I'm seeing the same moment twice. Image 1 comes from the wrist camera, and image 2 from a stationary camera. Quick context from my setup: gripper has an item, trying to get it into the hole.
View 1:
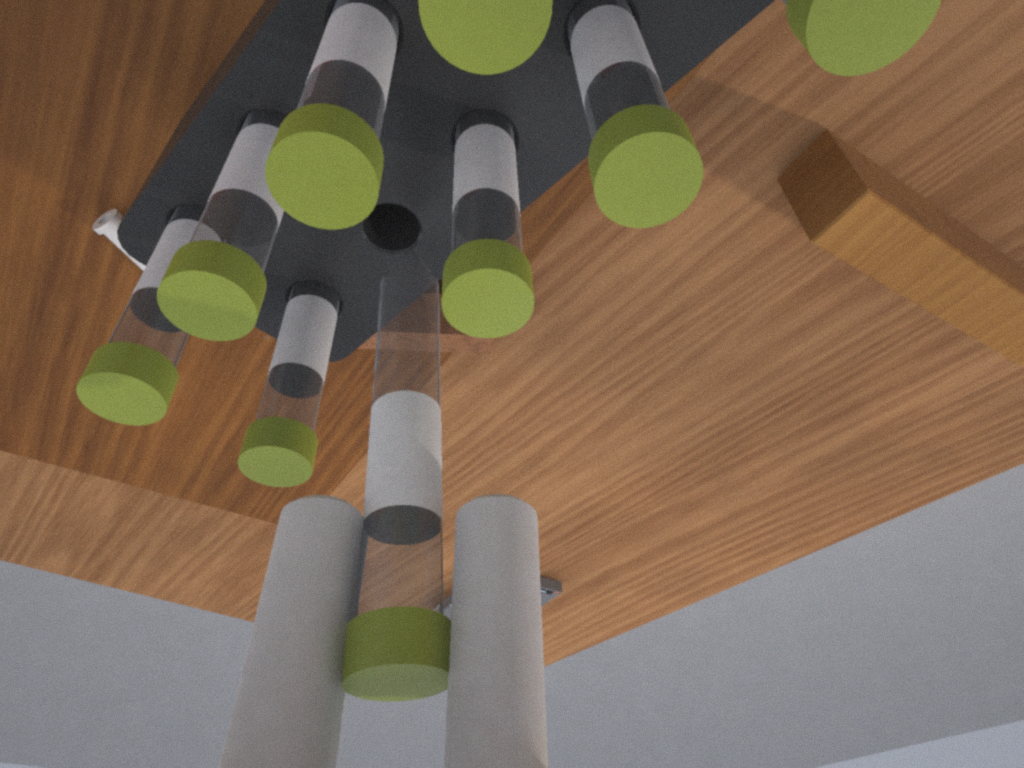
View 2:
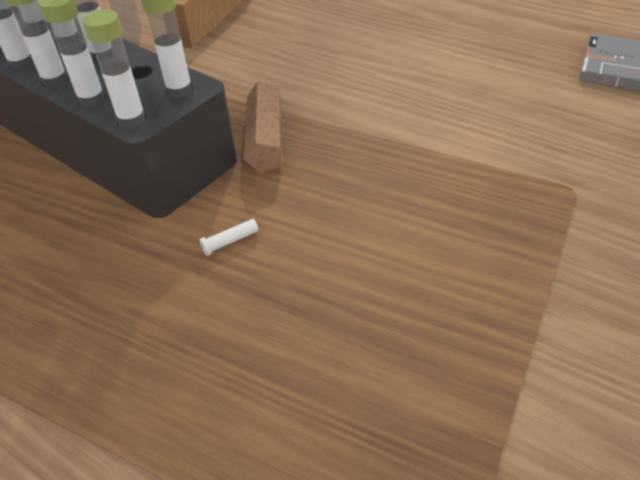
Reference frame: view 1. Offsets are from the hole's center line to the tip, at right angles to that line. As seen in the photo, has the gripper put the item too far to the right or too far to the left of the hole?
It has put it too far to the right.
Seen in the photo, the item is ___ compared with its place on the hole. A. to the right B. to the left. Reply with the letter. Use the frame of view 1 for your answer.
A
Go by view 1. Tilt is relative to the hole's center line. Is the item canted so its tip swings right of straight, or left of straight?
Left
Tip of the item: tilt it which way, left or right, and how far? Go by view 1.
2° to the right
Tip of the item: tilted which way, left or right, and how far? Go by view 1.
2° to the left
